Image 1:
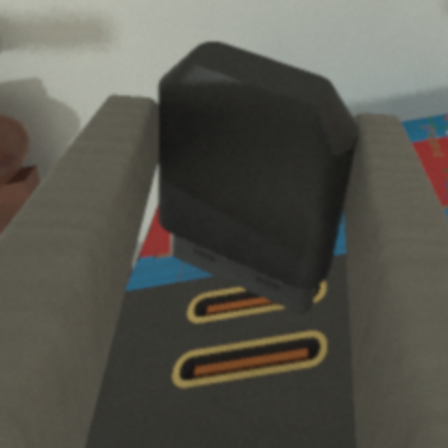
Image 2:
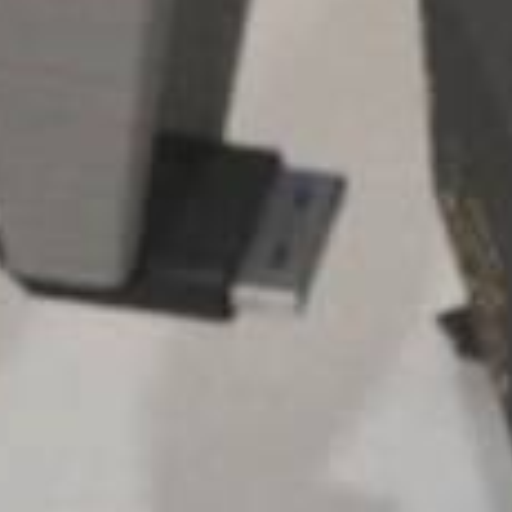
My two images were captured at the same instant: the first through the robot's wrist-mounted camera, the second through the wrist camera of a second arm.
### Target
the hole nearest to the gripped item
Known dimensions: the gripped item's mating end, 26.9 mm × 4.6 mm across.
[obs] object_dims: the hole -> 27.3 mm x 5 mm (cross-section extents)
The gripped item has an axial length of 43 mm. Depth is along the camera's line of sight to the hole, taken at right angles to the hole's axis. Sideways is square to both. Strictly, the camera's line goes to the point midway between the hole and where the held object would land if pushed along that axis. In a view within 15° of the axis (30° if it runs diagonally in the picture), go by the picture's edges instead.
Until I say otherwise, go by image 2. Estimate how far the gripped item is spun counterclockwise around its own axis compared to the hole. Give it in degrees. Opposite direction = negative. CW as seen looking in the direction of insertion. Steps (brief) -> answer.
Across its tip, its midline runs from [298, 313] to [346, 179]
Matched to the hole, that would run from [297, 282] to [347, 209]
So it's rolled about 22° clockwise
=> -22
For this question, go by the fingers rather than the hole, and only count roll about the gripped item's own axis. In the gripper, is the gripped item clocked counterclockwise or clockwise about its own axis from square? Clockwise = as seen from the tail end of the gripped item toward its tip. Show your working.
Across its tip, its midline runs from [298, 313] to [346, 179]
Square in the fingers, that would run from [297, 280] to [347, 211]
So it's rolled about 24° clockwise
=> Clockwise
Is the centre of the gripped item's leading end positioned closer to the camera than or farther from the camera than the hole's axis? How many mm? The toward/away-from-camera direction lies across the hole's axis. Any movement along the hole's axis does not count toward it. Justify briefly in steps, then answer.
Image 2: tip at [323, 244], hole at [485, 250]
Image 1: tip at [240, 274], hole at [249, 358]
Let g be the gap along the axis, d the offset away from image 2's camera, and s the offset downward in image 2
s ≈ -2.9 mm
In image 2 it looks 22.1 mm out along the axis: 0.99 g + 0.1 d = 22.1
In image 1 it looks 3.0 mm across the axis (right is positive): 1.0 d - 0.01 s = 3.0
Solving: g = 22.0 mm, d = 3.0 mm
=> Farther, 3.0 mm
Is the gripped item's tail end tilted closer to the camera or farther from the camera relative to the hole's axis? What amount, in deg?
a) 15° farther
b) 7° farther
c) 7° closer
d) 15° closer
a
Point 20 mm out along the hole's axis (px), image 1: [222, 279]
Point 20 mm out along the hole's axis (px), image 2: [340, 263]
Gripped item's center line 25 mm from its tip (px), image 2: [146, 219]
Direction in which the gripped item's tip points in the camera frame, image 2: [0.99, 0.14, -0.01]
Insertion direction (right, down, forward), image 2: [0.97, -0.11, 0.22]
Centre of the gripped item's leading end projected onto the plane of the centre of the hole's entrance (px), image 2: [480, 230]
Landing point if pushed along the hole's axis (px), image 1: [269, 362]
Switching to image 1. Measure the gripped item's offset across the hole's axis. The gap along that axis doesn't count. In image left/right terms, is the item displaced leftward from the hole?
No
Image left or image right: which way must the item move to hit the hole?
Image left
